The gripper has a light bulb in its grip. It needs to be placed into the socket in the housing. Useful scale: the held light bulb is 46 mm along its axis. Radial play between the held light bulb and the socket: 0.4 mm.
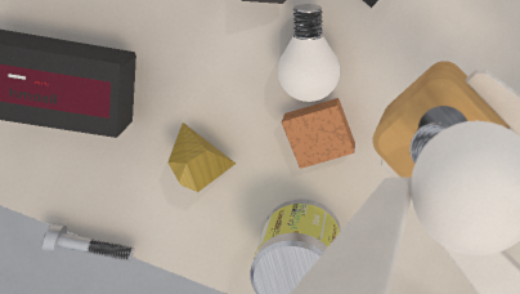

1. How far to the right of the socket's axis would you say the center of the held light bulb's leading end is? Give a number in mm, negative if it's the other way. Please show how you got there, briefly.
Leading end at [433, 146], socket at [443, 130]
Gap along the axis ≈ 13.0 mm
Pushed straight in, it lands at [436, 131]
Its miss has a component of 7.3 px to the left
Scale that way ≈ 3.5 px/mm
Offset = 7.3 / 3.5 = 2.1 mm
So: -2.1
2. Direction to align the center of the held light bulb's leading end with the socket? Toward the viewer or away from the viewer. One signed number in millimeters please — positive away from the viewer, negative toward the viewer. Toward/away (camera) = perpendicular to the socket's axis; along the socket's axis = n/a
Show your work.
Leading end at [433, 146], socket at [443, 130]
Gap along the axis ≈ 13.0 mm
Pushed straight in, it lands at [436, 131]
Its miss has a component of 1.9 px away from the viewer
Scale that way ≈ 3.33 px/mm
Offset = 1.9 / 3.33 = 0.6 mm
So: -0.6
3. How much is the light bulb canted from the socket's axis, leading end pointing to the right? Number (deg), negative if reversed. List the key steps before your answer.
Leading end at [433, 146]
30 mm back along its center line: [474, 184]
If it were straight, that would be at [425, 190]
The difference has a component of 47.7 px to the right
At about 4.43 px/mm, that's 47.7 / 4.43 = 10.8 mm
Its back end leans asin(10.8 / 30) = 21° that way, so its leading end points to the left
So: -21
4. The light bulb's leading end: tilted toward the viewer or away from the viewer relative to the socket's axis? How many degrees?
5° away
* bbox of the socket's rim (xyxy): [418, 105, 469, 155]
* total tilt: 22°
